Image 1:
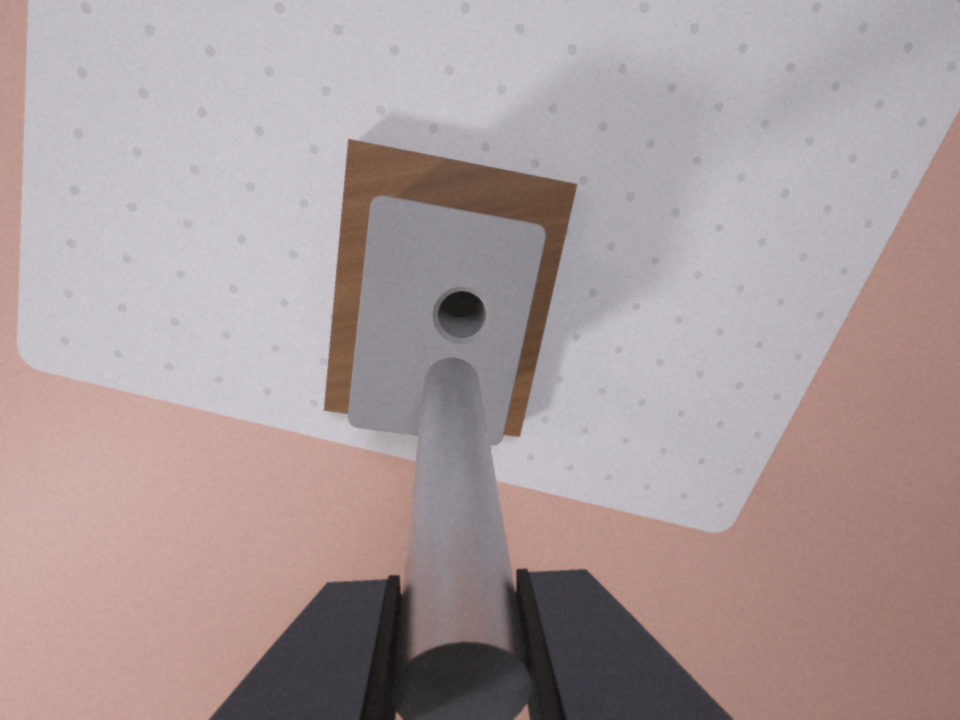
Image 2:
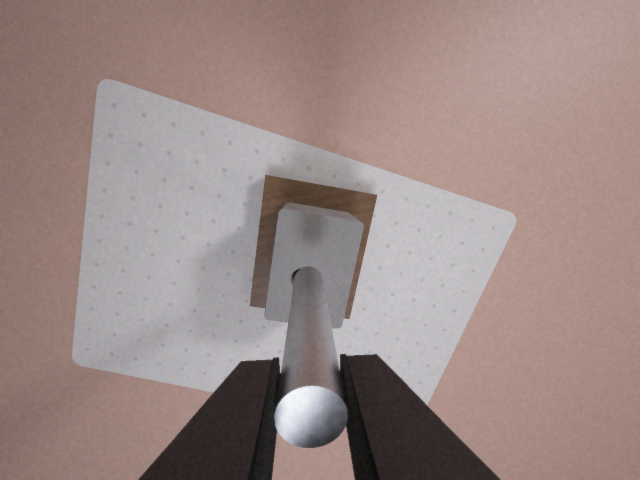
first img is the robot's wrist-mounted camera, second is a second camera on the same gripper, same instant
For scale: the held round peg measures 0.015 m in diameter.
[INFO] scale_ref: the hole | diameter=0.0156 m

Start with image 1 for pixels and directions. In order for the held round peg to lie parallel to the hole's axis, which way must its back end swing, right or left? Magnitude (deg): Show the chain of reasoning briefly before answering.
Leading end at (451, 383)
50 mm back along its center line: (455, 500)
If it were straight, that would be at (454, 488)
The difference has a component of 0.4 px right
At about 5.87 px/mm, that's 0.4 / 5.87 = 0.1 mm
Its back end leans asin(0.1 / 50) = 0° that way
So: 0°
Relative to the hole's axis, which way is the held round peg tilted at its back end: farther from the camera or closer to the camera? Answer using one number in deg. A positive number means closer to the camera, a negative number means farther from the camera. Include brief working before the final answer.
Leading end at (451, 383)
50 mm back along its center line: (455, 500)
If it were straight, that would be at (454, 488)
The difference has a component of 12.1 px farther from the camera
At about 5.05 px/mm, that's 12.1 / 5.05 = 2.4 mm
Its back end leans asin(2.4 / 50) = 3° that way, so its leading end points closer to the camera
So: -3
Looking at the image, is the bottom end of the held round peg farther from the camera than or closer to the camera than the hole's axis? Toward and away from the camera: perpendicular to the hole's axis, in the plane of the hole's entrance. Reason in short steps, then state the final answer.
Image 1: leading end at (451, 383), hole at (462, 316)
Image 2: leading end at (308, 279), hole at (302, 280)
Let g be the gap along the axis, d the offset away from image 1's camera, and s the offset to the right in image 1
s ≈ -4.6 mm
In image 1 it looks 17.6 mm out along the axis: 0.22 g + 0.97 d + 0.07 s = 17.6
In image 2 it looks -0.4 mm out along the axis: 0.39 g - 0.92 d + 0.1 s = -0.4
Solving: g = 28.5 mm, d = 12.0 mm
So: Farther
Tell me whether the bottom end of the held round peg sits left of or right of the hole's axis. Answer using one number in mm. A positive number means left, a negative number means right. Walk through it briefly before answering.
Leading end at (451, 383), hole at (462, 316)
Gap along the axis ≈ 28.4 mm
Pushed straight in, it lands at (450, 352)
Its miss has a component of 14.1 px left
Scale that way ≈ 3.08 px/mm
Offset = 14.1 / 3.08 = 4.6 mm
So: 4.6
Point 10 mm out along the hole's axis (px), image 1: (463, 323)
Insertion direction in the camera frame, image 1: [-0.06, -0.30, 0.95]
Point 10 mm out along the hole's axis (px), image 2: (302, 286)
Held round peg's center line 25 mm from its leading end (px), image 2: (309, 299)
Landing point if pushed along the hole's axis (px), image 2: (308, 262)
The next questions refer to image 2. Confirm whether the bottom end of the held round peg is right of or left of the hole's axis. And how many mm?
3.6 mm right
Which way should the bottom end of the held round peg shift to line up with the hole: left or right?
Left
